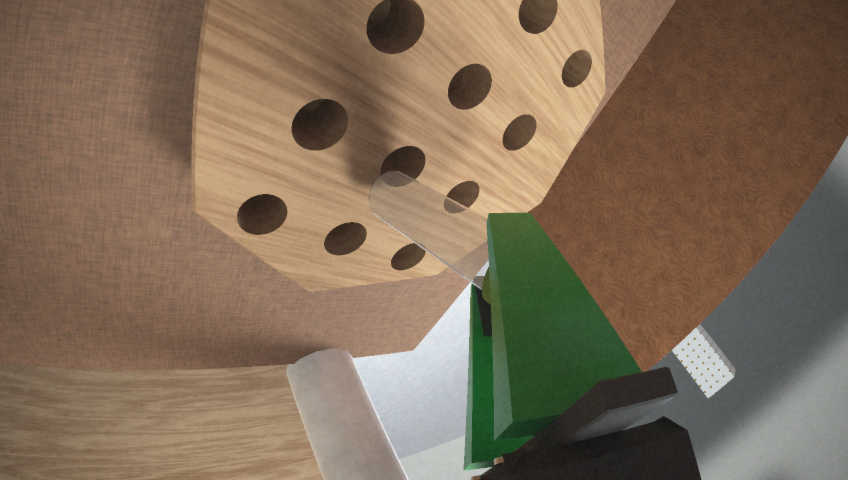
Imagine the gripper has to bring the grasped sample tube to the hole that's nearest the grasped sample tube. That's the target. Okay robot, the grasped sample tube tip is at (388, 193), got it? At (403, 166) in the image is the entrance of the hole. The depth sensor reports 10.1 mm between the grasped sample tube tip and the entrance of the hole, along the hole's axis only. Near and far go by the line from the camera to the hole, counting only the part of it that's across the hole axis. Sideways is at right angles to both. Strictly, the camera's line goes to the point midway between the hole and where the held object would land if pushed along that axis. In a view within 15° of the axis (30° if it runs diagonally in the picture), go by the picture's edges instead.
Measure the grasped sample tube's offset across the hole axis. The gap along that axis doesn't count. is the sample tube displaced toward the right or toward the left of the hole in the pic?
toward the left
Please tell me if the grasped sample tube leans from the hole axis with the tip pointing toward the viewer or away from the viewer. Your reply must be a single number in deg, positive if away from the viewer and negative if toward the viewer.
5
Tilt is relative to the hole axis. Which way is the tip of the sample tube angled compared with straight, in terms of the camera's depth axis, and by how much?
Away from the camera, 5°
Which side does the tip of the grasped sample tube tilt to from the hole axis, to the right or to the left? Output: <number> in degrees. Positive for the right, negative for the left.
-18
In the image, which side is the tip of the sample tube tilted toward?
Left
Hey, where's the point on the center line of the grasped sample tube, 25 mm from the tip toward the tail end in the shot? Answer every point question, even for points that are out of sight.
(421, 213)
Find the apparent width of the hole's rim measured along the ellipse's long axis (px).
49 px
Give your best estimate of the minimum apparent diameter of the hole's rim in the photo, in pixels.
35 px
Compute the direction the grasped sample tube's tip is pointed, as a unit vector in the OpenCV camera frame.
[-0.64, -0.44, 0.63]
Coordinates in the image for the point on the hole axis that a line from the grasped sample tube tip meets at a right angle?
(411, 178)
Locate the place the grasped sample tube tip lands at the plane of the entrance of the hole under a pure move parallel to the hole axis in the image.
(380, 181)
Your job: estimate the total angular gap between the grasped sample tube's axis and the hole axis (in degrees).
18°
